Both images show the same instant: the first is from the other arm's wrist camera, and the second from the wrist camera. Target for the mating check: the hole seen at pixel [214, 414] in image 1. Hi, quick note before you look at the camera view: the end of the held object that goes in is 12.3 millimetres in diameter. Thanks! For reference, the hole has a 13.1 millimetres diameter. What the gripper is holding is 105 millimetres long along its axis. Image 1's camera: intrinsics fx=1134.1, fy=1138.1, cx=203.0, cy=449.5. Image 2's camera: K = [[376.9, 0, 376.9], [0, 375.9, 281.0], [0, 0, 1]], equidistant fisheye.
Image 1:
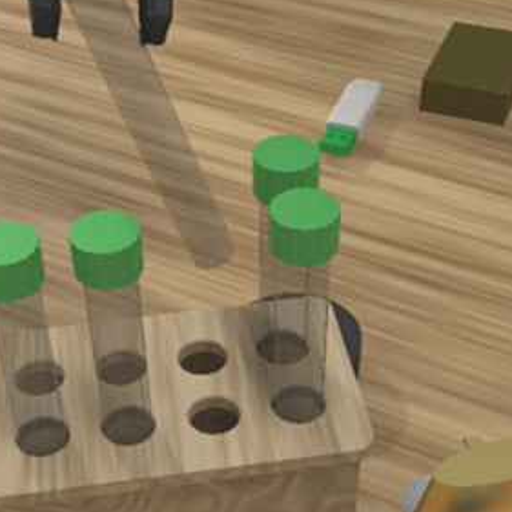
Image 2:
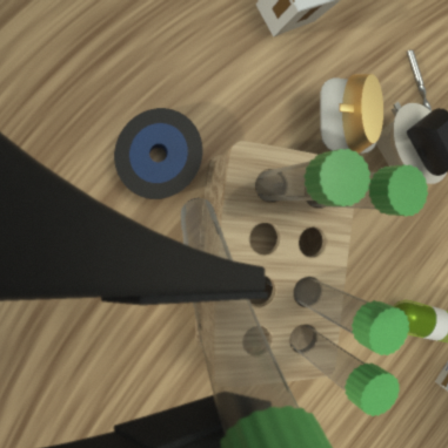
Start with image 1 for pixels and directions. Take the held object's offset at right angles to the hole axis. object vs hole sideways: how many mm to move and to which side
1.9 mm, left

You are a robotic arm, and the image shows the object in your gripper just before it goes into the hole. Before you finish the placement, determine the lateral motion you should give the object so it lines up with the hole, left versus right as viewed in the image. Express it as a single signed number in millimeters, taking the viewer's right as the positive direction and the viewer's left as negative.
-1.9 mm

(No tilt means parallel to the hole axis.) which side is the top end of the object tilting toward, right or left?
left

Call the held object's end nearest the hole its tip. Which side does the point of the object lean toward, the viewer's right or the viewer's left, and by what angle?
The viewer's right, 18°

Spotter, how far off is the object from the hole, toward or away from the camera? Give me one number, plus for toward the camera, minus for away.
-51.7 mm
